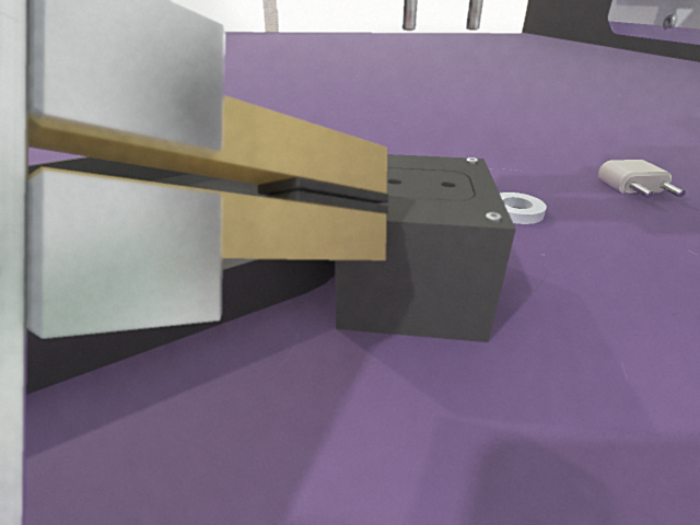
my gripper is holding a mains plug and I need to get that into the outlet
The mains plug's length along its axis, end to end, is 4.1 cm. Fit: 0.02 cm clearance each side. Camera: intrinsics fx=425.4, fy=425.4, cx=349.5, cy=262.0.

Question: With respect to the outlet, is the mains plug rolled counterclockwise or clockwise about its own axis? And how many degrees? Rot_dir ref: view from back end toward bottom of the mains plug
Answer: 10° counterclockwise
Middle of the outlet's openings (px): (421, 182)
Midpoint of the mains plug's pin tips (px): (440, 30)
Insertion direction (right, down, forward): [-0.01, 0.85, 0.53]
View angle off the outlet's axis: 69°
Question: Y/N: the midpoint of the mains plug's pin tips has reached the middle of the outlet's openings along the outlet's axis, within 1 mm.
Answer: No
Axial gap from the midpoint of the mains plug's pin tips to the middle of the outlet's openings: 4.78 cm
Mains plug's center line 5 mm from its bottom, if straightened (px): (442, 10)
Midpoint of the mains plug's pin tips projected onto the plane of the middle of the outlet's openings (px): (424, 182)
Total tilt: 2°
